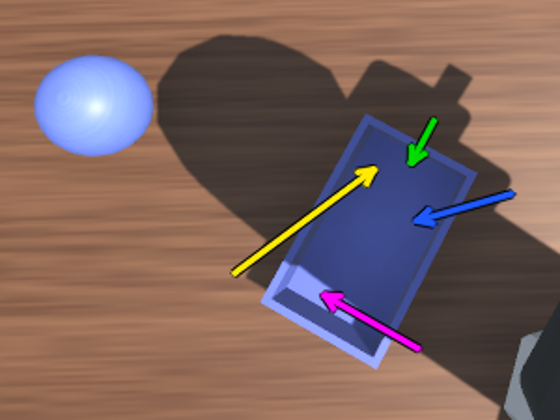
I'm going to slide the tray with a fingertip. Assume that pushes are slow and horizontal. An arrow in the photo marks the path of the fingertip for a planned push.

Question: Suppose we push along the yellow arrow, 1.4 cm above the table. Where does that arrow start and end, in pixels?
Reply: From (234, 273) to (374, 169)

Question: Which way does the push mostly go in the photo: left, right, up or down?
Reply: right

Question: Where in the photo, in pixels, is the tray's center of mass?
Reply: (374, 232)

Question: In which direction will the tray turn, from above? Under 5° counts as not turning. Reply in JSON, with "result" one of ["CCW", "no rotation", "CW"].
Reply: {"result": "CW"}
